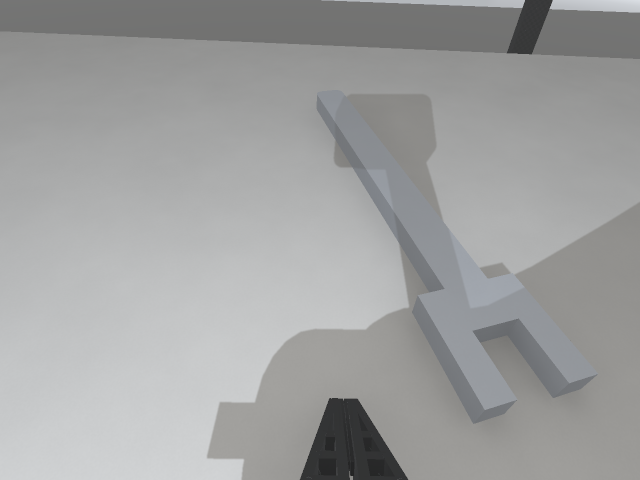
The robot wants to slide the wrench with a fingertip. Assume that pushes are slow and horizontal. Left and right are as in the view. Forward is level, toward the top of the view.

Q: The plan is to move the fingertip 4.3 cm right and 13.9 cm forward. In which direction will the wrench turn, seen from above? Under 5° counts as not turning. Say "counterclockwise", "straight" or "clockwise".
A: straight

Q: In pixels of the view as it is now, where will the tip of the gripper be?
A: (403, 174)

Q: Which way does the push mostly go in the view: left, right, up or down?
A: up
